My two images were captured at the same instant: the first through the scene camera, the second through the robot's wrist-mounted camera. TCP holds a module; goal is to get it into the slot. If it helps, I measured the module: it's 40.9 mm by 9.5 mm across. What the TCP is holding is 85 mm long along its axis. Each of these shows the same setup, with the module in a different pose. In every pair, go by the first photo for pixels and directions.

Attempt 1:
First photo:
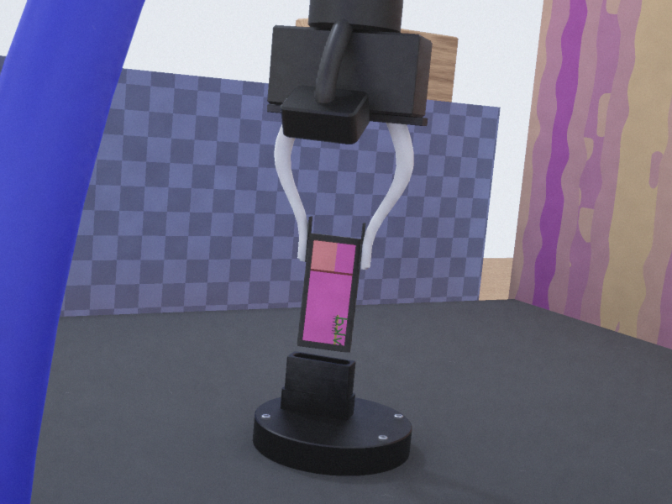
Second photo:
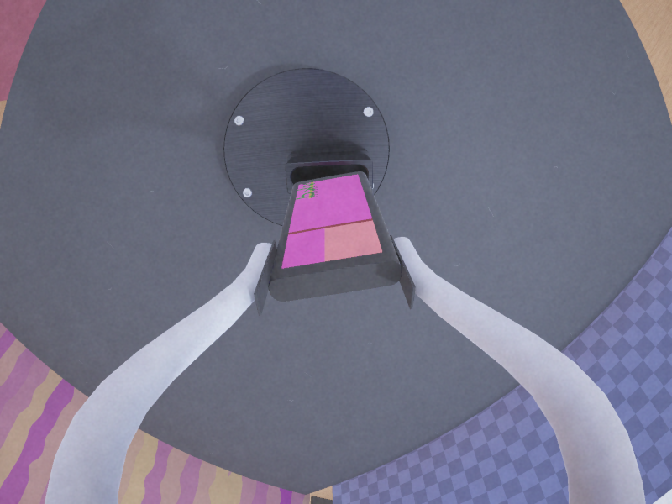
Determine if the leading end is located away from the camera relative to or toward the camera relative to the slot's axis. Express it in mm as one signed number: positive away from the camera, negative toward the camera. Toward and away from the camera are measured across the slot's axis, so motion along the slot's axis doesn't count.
2.8
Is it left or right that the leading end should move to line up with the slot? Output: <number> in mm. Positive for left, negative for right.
0.8
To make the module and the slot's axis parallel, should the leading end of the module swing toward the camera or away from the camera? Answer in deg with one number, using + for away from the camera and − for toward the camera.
6
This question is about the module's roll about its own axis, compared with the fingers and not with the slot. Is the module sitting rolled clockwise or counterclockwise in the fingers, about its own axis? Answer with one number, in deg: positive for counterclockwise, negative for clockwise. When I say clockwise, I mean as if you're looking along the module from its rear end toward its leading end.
8
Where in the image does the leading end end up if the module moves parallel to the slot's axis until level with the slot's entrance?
(322, 357)

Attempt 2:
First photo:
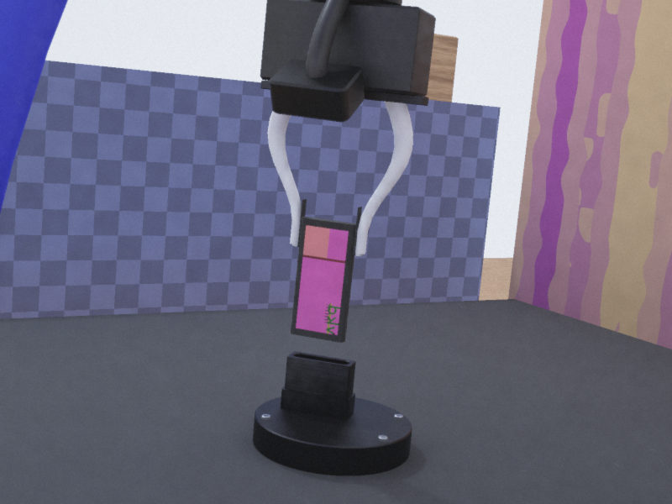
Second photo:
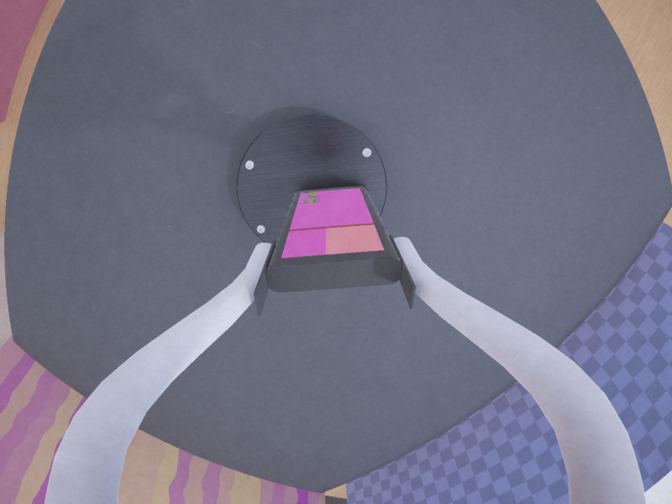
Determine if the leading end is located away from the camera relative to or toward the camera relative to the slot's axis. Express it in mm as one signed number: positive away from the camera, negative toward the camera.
-21.8
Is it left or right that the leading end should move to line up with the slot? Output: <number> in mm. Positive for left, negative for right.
-4.2
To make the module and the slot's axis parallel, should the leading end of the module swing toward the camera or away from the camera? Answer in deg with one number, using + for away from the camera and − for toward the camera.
0
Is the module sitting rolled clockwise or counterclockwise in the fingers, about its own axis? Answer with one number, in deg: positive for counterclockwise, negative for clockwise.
2
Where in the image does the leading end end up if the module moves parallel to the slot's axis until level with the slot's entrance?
(315, 365)
